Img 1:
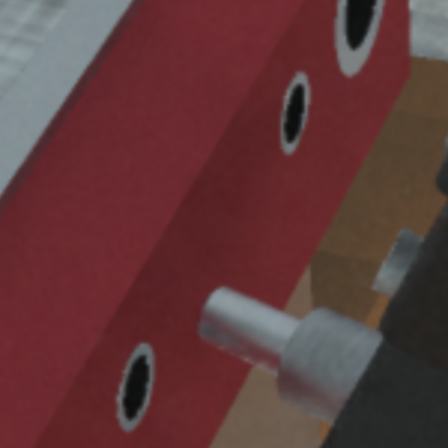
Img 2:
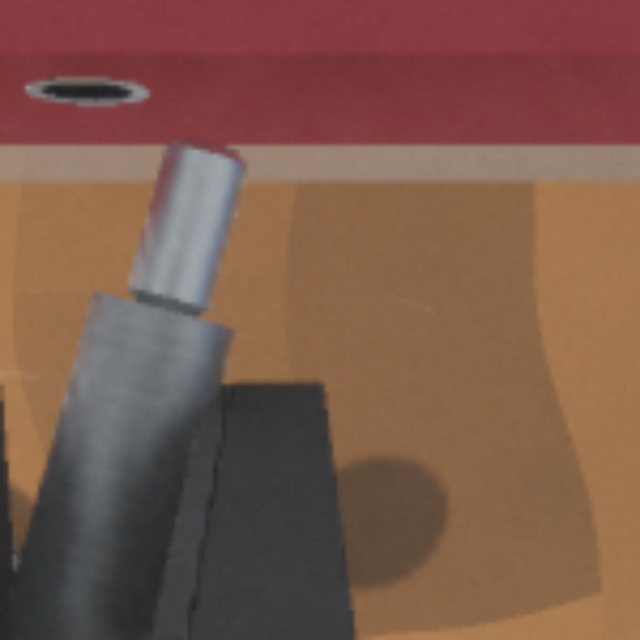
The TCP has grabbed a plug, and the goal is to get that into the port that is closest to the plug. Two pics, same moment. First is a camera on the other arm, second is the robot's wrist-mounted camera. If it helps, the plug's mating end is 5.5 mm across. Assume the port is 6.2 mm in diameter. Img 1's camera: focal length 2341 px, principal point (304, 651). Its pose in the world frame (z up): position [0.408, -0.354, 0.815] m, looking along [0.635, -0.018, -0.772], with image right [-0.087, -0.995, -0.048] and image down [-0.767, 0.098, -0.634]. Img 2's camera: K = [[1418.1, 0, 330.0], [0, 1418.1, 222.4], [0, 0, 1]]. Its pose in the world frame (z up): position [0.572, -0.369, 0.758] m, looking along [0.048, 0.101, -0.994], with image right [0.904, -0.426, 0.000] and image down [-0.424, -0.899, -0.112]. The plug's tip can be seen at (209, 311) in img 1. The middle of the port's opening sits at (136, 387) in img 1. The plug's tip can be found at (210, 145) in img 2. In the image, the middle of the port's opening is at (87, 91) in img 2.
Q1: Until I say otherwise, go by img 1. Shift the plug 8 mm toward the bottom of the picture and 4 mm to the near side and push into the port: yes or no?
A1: No. Swing the plug's back end 11° toward the top of the picture and 10° to the far side, pivoting on its leading end. Then make that move, and guide it straight in.
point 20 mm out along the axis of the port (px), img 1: (340, 434)
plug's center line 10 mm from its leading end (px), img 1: (297, 351)
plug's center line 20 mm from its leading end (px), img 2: (127, 448)
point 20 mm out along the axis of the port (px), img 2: (81, 392)
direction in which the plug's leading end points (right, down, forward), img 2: [0.25, -0.96, 0.10]
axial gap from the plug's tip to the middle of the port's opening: 4 mm
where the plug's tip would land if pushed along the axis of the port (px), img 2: (211, 81)
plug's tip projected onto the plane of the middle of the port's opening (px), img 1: (168, 302)
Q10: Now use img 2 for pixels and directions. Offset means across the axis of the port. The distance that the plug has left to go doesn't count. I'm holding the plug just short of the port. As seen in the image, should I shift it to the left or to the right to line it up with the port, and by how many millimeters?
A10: To the left, 8 mm
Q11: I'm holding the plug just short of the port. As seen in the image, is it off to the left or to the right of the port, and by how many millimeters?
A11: To the right, 8 mm
